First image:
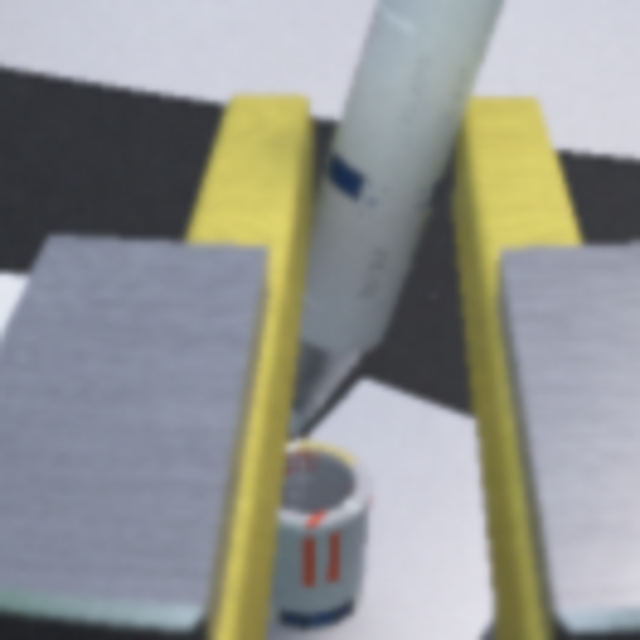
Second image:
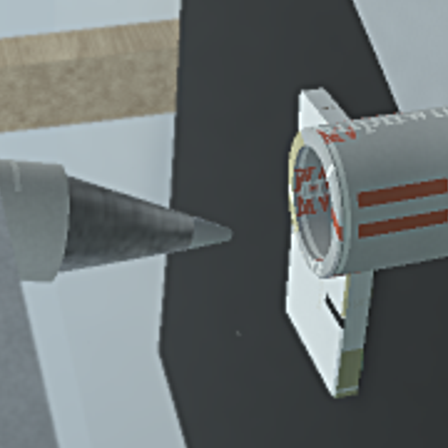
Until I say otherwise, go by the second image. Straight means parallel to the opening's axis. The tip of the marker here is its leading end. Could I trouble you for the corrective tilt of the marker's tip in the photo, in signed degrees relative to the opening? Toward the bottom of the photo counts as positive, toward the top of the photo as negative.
-11°

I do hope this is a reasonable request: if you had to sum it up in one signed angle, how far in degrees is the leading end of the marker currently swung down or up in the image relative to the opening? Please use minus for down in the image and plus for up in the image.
-11°

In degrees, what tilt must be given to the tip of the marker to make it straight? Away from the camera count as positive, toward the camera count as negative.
-7°

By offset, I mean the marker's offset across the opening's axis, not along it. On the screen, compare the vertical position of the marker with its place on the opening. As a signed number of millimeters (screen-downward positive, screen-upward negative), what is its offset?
+2 mm
